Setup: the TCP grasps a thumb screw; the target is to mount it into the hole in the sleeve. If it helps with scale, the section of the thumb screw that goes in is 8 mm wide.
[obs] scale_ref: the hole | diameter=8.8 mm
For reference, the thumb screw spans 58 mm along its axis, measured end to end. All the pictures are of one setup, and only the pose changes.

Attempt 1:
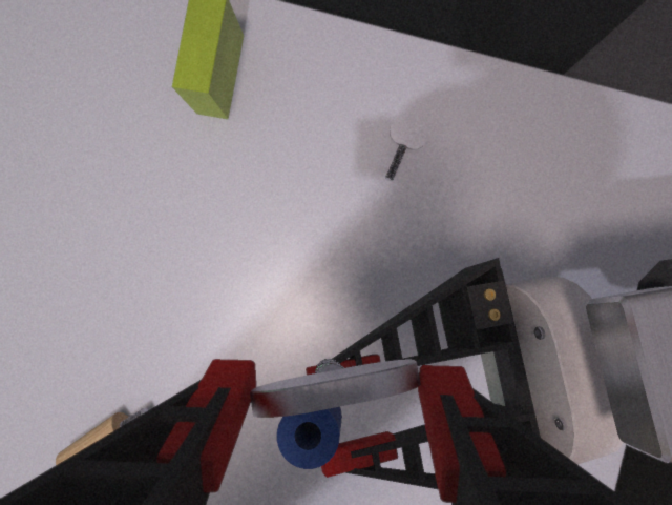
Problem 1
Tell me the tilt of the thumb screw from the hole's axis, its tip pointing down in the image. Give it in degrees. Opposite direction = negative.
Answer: 2

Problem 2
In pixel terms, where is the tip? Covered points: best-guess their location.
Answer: (328, 371)

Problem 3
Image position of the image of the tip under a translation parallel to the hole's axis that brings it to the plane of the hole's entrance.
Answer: (330, 366)

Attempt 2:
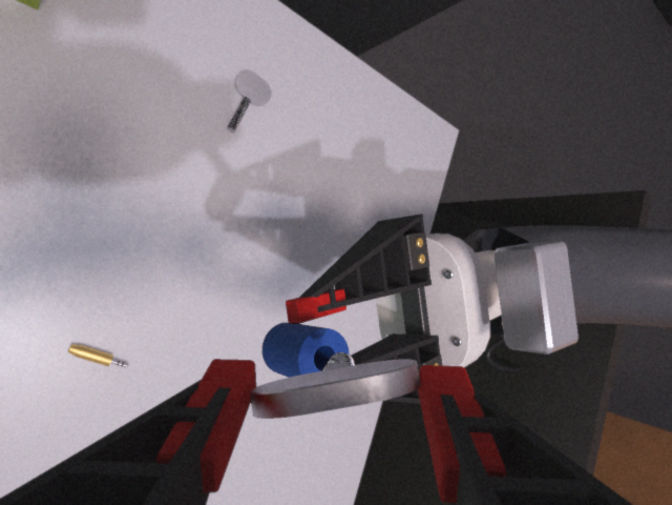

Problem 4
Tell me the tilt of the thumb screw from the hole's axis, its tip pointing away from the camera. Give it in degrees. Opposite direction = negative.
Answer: 34

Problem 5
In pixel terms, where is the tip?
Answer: (341, 365)

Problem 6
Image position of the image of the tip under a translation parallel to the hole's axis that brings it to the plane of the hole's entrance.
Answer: (308, 356)
